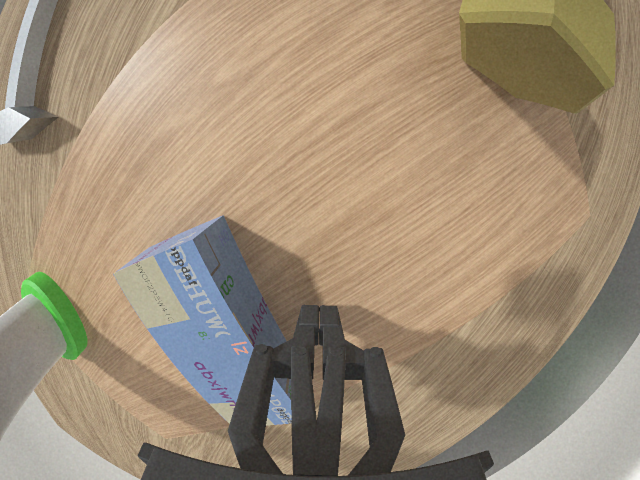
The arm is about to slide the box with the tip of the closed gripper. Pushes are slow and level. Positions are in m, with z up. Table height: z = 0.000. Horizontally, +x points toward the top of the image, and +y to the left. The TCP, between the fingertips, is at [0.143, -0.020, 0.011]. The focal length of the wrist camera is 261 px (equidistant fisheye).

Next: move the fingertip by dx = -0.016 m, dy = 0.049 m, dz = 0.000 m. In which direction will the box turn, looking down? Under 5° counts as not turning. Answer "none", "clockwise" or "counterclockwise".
none
